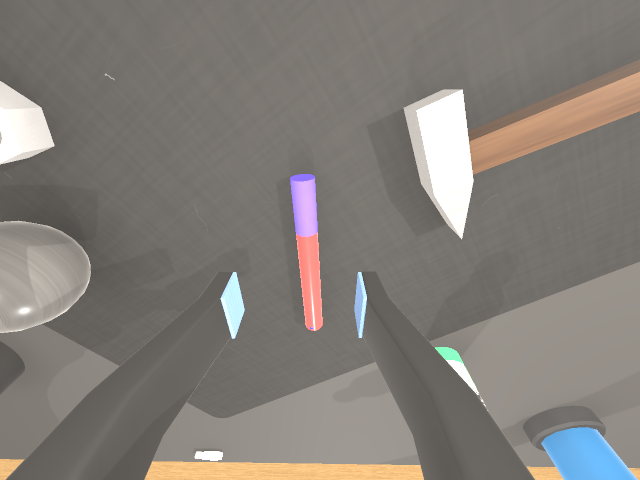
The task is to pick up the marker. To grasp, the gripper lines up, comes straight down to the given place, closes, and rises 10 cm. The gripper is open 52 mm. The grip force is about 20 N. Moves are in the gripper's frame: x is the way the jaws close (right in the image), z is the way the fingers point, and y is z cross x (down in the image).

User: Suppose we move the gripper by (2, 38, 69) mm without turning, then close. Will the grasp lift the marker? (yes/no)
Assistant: no
